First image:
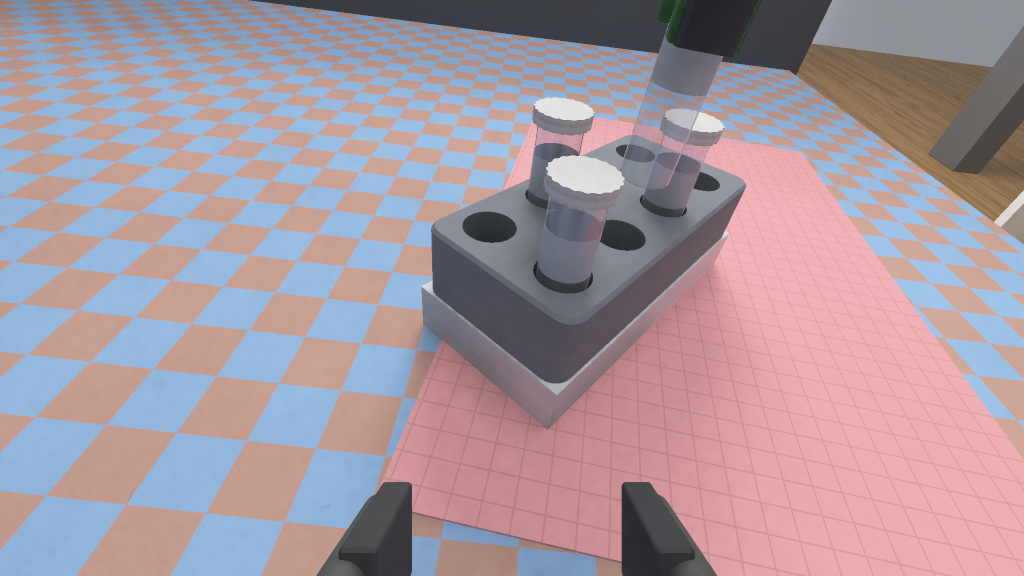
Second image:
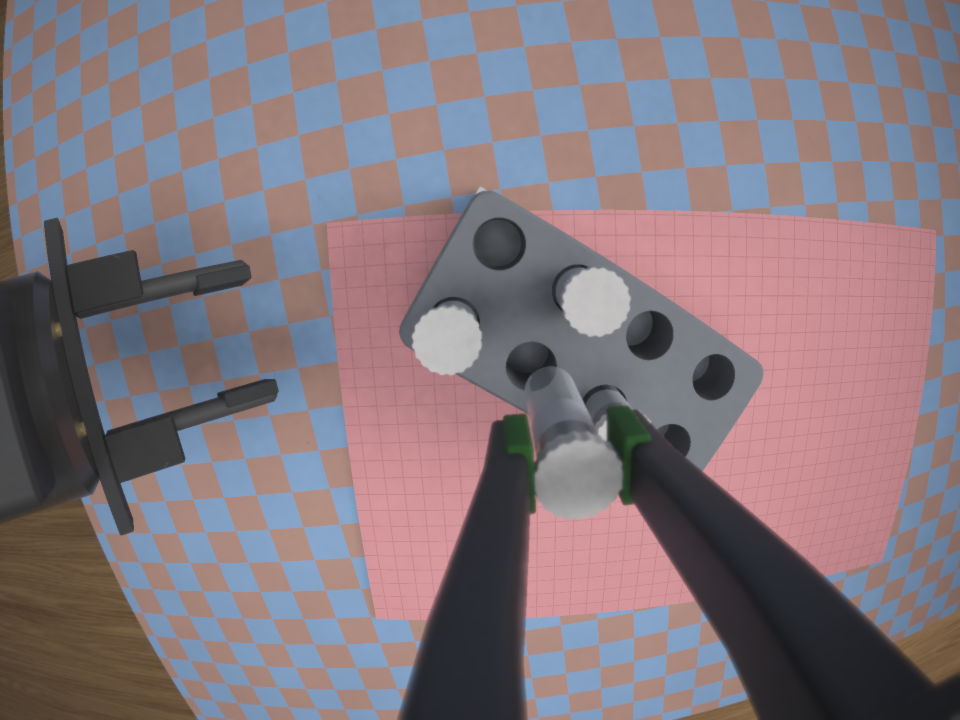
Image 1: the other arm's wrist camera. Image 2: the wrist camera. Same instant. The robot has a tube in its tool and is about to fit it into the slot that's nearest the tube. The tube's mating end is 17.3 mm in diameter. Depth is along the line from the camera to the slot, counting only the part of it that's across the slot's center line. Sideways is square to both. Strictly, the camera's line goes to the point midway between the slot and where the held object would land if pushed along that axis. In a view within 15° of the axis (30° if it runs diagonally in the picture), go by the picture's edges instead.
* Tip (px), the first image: (643, 177)
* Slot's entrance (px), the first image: (619, 234)
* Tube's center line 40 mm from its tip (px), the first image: (690, 54)
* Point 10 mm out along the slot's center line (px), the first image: (626, 211)
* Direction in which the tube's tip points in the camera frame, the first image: [-0.16, 0.74, 0.65]
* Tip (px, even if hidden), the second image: (549, 389)
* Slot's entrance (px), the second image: (531, 366)
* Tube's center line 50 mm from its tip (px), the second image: (570, 455)
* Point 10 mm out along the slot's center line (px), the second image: (533, 373)
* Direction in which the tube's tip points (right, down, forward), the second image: [0.01, -0.28, 0.96]
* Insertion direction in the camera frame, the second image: [0.01, -0.23, 0.97]
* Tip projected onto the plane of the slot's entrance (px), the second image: (543, 373)
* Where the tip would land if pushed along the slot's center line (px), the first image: (626, 229)

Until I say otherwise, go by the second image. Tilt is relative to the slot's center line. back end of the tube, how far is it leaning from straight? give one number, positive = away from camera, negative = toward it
+3°

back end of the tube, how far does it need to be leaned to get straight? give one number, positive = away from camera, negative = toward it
-3°

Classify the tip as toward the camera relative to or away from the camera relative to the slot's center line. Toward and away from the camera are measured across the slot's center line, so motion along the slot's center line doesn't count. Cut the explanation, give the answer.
Away

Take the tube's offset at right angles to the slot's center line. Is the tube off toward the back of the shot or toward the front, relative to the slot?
Toward the back
